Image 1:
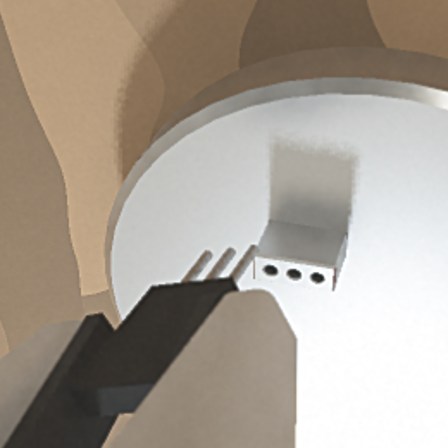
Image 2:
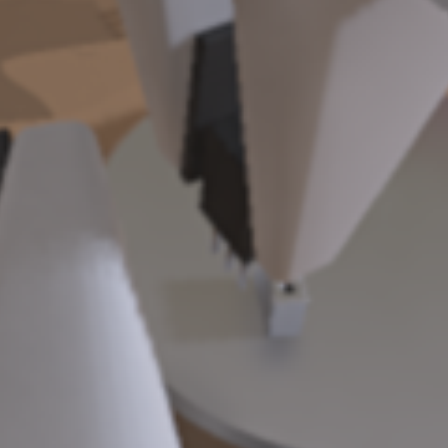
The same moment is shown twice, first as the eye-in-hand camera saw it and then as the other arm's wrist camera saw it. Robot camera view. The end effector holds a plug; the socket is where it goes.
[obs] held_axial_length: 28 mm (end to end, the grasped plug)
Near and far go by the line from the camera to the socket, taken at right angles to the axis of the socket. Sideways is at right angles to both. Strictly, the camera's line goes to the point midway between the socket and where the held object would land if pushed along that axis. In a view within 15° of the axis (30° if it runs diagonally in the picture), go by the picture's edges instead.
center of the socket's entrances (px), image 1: (293, 274)
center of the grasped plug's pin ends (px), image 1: (231, 251)
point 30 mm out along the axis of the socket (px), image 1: (233, 430)
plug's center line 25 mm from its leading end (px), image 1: (136, 380)
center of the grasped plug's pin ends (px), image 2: (227, 267)
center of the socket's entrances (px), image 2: (283, 270)
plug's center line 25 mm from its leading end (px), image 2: (244, 162)
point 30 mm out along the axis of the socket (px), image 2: (311, 131)
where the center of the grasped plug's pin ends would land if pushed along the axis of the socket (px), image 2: (221, 307)
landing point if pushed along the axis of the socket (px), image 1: (251, 210)
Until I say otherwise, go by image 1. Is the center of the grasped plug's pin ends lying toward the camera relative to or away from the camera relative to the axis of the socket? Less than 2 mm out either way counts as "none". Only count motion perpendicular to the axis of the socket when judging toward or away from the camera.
toward
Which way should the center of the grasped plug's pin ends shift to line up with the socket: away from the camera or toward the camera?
away
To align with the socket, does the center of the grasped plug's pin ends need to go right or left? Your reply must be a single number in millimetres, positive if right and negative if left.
9.2
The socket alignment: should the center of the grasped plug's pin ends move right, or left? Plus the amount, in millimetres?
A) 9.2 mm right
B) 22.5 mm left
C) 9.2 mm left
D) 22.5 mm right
A
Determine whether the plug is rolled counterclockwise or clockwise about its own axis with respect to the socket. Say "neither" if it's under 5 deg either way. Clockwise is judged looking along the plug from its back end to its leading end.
counterclockwise
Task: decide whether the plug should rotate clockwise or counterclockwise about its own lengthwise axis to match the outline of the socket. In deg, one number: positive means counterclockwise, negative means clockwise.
-24.7
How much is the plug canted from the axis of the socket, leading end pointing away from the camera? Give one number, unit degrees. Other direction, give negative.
0.0
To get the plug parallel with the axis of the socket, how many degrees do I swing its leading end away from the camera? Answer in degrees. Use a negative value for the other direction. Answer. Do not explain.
0.0
